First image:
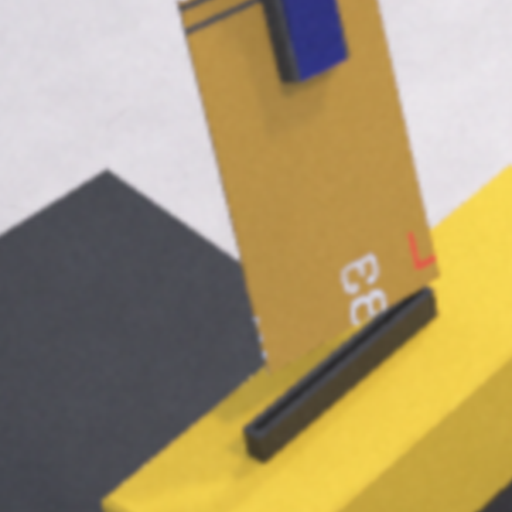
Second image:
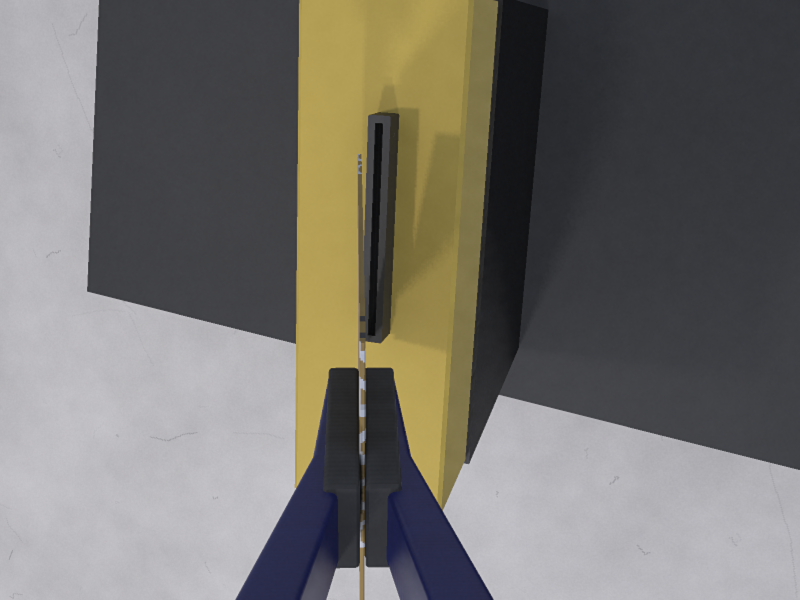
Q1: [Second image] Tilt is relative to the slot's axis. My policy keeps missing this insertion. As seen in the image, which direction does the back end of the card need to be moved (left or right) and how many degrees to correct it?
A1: Left, 17 degrees
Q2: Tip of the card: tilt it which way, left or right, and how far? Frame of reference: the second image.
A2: 17° to the right
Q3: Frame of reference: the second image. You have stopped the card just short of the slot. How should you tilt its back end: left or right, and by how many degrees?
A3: Left, 17°
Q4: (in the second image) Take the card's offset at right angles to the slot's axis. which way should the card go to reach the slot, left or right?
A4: right
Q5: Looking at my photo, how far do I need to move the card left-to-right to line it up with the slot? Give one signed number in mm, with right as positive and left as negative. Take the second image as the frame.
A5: +1.9 mm
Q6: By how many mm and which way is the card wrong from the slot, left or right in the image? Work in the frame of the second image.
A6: 1.9 mm left
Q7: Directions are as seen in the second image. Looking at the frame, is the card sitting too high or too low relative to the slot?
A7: Too low
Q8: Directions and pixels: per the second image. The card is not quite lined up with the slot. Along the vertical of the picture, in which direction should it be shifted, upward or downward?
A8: Upward
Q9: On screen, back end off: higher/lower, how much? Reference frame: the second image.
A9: Lower, 12°
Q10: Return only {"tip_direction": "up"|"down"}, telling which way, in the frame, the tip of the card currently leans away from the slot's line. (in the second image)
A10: {"tip_direction": "up"}
